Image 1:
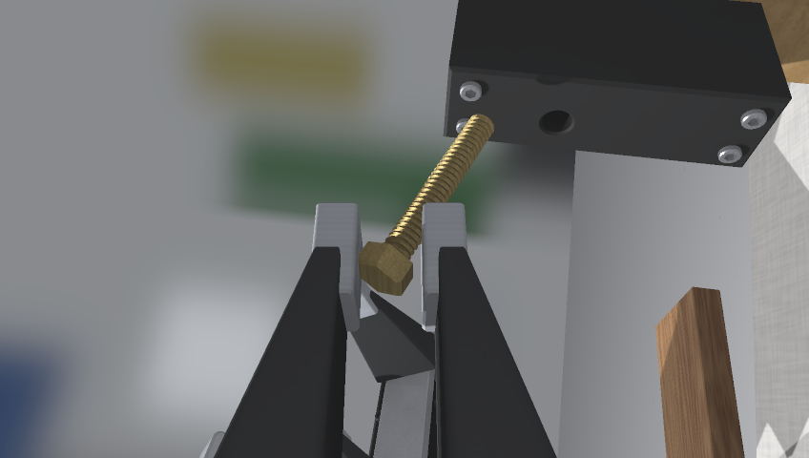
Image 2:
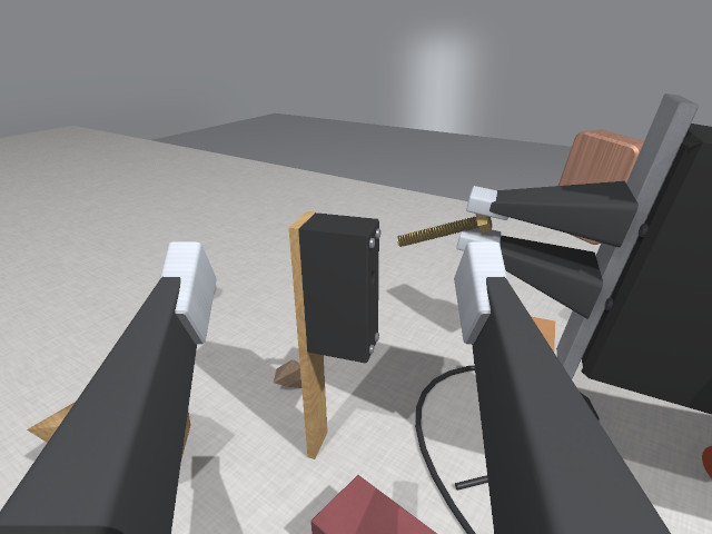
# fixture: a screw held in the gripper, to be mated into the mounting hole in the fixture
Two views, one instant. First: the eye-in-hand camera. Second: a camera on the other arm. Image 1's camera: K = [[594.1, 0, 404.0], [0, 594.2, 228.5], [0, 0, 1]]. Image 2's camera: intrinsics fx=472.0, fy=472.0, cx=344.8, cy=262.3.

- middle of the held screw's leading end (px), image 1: [482, 124]
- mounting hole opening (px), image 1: [556, 123]
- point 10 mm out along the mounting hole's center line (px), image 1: [556, 155]
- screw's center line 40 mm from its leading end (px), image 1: [388, 263]
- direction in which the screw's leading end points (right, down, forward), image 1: [0.49, -0.72, 0.49]
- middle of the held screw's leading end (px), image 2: [399, 241]
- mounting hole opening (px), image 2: [372, 278]
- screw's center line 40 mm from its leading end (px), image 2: [481, 221]
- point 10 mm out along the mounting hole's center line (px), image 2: [392, 280]
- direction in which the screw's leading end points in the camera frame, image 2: [-0.87, 0.21, 0.44]
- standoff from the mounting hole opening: 11 mm
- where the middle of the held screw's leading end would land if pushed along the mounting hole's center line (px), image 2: [377, 239]
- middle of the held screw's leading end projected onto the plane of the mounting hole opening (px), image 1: [485, 88]
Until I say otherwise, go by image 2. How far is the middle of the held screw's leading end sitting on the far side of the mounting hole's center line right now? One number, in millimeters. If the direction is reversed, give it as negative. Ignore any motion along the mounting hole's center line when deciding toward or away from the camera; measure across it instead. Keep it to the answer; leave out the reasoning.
-1
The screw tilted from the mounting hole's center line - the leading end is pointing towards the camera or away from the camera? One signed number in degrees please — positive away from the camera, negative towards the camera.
+11
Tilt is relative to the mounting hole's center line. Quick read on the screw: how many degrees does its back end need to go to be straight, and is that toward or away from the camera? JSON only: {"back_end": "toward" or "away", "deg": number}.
{"back_end": "away", "deg": 11}
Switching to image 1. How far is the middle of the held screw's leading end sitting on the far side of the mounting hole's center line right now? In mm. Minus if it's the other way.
-11
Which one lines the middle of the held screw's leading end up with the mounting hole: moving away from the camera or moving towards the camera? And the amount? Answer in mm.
away, 11 mm
